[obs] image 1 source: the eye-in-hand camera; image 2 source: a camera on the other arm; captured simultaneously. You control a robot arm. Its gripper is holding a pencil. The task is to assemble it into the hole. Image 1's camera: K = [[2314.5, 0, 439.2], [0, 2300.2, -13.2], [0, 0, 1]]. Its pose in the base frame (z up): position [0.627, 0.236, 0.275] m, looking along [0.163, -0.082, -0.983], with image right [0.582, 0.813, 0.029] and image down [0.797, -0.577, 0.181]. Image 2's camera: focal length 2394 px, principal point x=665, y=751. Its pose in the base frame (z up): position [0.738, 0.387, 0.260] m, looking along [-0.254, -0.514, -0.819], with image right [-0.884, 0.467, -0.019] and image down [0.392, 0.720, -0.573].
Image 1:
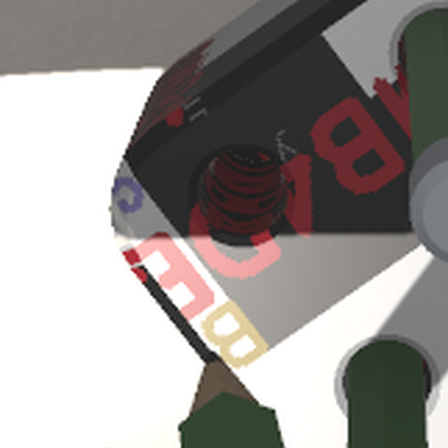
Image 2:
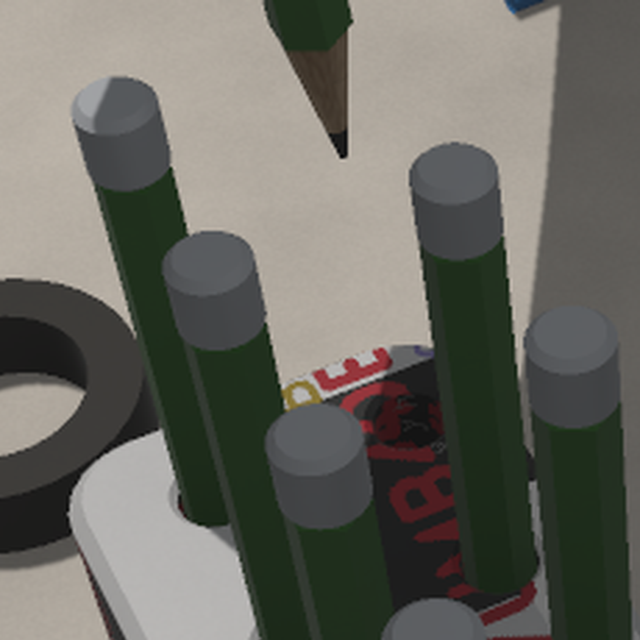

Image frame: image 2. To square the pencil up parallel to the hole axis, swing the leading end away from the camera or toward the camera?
toward
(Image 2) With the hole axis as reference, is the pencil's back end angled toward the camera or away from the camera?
toward
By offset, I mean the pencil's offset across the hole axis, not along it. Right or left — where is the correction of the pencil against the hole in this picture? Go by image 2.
Right
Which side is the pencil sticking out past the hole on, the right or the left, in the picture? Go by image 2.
left
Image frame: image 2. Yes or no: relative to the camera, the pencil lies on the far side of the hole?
Yes
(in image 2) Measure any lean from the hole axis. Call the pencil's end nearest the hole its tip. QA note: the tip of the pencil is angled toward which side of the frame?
Right
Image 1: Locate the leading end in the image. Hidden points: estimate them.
x=212, y=355
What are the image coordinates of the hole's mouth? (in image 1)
x=242, y=195
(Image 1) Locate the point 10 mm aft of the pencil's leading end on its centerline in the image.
x=220, y=396
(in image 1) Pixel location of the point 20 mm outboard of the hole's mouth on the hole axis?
x=230, y=250
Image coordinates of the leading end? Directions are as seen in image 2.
x=343, y=156
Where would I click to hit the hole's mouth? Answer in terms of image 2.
x=409, y=416
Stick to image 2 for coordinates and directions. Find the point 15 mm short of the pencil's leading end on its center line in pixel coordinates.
x=320, y=60
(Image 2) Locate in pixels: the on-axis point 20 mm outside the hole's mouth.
x=391, y=301
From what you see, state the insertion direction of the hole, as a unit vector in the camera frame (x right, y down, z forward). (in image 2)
[0.02, 0.57, 0.82]
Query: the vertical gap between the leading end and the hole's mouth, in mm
42 mm
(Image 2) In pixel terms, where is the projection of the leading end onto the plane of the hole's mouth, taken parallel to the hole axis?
x=385, y=412
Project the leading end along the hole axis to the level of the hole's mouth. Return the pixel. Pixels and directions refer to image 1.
x=239, y=223
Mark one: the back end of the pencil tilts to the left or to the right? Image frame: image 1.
right
